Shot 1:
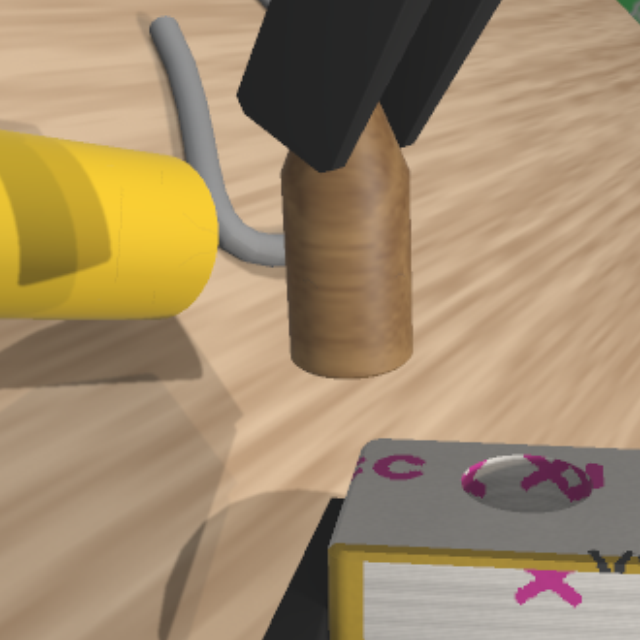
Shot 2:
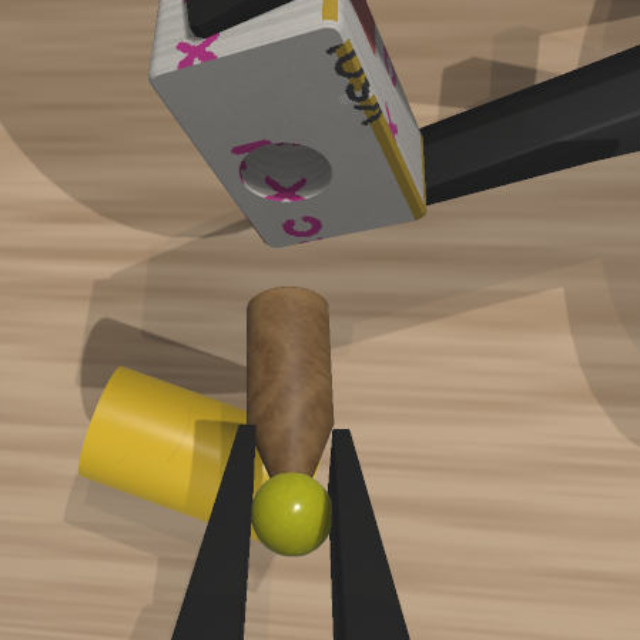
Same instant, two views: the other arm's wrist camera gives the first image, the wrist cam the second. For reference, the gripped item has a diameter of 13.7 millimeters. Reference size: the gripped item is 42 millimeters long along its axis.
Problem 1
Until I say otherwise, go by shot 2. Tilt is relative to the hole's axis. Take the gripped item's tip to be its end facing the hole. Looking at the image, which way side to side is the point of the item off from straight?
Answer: Left

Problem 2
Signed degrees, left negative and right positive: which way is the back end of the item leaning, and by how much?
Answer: +3°

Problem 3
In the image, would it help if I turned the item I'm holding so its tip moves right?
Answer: Yes

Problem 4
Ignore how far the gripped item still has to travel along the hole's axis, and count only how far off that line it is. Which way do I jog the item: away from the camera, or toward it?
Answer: toward

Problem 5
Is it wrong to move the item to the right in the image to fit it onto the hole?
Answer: Yes
